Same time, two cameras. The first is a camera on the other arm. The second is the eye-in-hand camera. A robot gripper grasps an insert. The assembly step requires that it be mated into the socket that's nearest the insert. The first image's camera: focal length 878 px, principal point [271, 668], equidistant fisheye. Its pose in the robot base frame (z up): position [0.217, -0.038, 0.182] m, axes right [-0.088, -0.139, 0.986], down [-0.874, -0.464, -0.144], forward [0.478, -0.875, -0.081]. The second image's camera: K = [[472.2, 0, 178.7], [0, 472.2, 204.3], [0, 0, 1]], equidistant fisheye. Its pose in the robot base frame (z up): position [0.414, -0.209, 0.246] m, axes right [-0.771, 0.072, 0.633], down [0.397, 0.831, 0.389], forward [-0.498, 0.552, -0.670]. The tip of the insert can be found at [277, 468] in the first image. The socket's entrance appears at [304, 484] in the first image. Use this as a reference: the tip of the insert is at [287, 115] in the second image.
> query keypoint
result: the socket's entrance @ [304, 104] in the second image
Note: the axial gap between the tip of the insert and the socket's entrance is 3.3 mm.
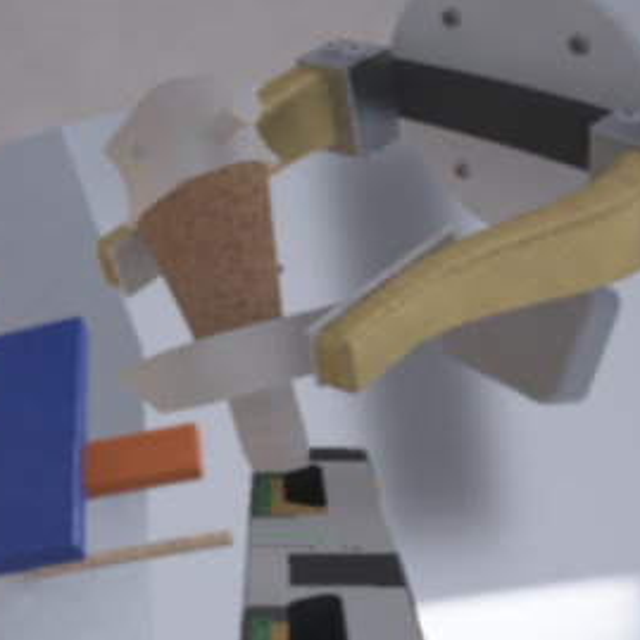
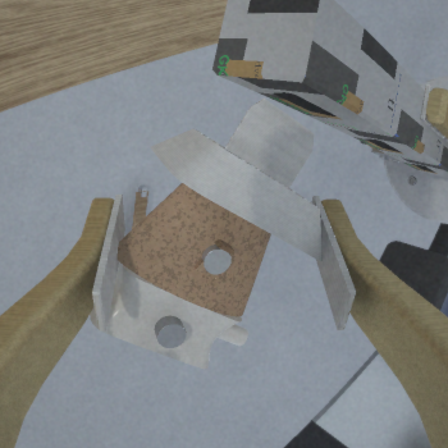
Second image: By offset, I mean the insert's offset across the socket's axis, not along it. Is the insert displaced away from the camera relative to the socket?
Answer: Yes
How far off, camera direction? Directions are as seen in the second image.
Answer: 3 mm too far from the camera.
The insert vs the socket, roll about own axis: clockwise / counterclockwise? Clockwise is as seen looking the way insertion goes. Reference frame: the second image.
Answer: Counterclockwise
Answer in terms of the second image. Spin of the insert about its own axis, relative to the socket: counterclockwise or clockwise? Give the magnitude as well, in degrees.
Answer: Counterclockwise, 27°
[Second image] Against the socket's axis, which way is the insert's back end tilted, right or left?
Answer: Left
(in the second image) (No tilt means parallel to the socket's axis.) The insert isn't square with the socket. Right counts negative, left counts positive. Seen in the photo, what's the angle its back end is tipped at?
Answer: 19°
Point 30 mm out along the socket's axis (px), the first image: [306, 326]
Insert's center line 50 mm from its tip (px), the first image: [202, 211]
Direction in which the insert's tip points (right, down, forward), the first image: [0.27, 0.90, 0.34]
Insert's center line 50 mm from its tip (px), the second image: [185, 275]
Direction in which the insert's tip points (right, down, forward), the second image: [0.52, -0.84, -0.17]
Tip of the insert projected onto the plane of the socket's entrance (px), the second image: [289, 102]
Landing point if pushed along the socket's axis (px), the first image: [277, 485]
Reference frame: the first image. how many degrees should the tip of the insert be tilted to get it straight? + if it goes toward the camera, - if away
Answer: -11°
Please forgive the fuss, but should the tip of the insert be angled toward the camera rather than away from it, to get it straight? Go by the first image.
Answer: No
